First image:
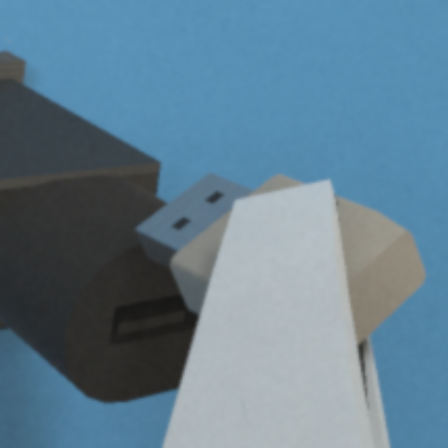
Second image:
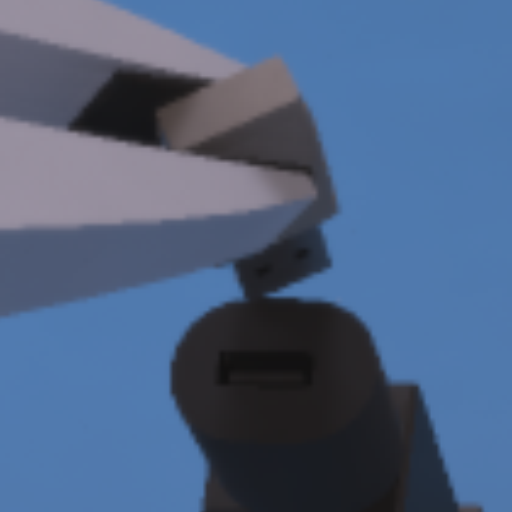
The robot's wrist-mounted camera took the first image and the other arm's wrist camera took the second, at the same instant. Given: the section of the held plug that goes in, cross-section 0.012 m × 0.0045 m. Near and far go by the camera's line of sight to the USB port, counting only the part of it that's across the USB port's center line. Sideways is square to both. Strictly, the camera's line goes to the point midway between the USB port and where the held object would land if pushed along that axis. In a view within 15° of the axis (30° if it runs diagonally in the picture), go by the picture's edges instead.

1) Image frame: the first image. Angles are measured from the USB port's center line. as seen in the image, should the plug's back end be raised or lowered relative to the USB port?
it should be lowered.
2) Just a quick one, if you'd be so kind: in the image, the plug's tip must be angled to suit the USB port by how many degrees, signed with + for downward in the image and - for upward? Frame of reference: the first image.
-4°
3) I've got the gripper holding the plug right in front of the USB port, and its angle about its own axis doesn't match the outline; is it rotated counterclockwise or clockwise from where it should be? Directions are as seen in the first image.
It's rotated 30° counterclockwise from where it should be.
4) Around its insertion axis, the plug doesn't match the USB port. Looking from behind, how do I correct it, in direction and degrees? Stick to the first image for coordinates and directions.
Clockwise by 30°
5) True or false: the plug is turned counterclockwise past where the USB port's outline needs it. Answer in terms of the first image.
True
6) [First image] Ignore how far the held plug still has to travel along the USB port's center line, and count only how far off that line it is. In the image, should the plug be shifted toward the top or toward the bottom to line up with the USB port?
Toward the bottom
